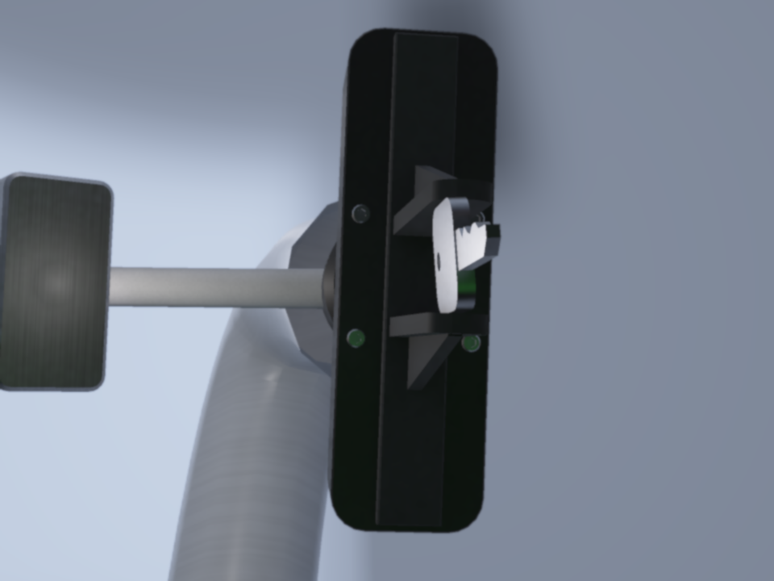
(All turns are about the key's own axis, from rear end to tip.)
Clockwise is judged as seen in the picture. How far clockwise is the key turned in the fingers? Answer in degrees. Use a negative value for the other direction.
-6
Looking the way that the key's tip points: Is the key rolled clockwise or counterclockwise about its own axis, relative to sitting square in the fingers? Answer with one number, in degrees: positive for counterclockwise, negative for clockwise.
-6
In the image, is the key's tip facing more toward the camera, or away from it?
toward
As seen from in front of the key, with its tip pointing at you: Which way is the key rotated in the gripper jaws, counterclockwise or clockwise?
counterclockwise
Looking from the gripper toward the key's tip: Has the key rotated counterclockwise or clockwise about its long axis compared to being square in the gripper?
clockwise
